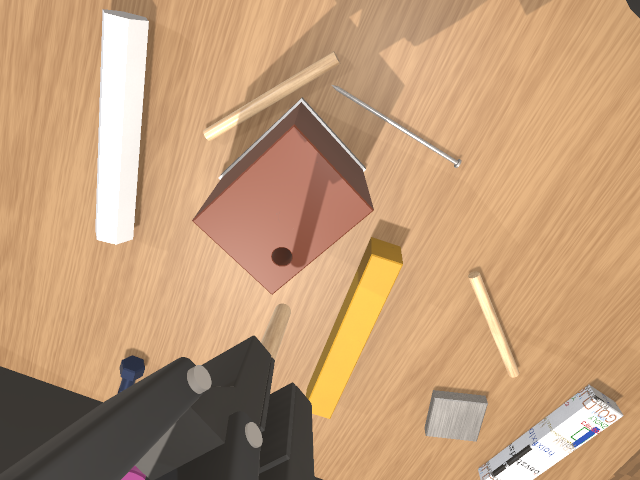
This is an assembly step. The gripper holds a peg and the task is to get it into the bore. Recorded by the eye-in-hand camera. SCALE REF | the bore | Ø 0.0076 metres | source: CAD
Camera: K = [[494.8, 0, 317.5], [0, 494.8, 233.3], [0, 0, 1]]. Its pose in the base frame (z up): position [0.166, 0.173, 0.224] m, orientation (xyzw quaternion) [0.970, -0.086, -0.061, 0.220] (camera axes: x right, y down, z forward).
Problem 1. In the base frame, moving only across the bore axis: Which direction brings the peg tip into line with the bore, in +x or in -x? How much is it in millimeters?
+x, 1 mm
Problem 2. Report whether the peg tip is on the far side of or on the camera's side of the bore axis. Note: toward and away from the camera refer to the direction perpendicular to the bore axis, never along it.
far side
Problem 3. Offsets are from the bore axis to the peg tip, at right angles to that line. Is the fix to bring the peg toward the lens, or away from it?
Toward the lens, 13 mm.
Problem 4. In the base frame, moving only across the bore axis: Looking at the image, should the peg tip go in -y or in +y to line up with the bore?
+y
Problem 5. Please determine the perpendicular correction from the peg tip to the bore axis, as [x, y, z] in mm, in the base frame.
[1.2, 13.0, -0.7]
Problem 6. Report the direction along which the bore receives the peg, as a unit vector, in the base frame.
[-0.08, -0.05, -1.00]
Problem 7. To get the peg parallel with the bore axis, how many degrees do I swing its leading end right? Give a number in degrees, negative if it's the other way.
-5
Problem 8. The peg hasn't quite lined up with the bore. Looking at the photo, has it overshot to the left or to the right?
It has overshot to the right.
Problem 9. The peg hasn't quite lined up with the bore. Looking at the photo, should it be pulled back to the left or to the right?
It should be pulled back to the left.
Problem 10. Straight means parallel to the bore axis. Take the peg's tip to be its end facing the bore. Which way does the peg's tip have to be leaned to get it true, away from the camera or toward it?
Toward
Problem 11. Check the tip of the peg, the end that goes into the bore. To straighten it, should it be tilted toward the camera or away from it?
Toward the camera
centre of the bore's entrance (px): (282, 256)
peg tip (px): (282, 311)
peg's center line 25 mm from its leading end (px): (270, 344)
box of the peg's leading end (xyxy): [274, 303, 291, 319]
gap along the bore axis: 17 mm
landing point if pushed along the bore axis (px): (286, 287)
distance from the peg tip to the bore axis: 13 mm
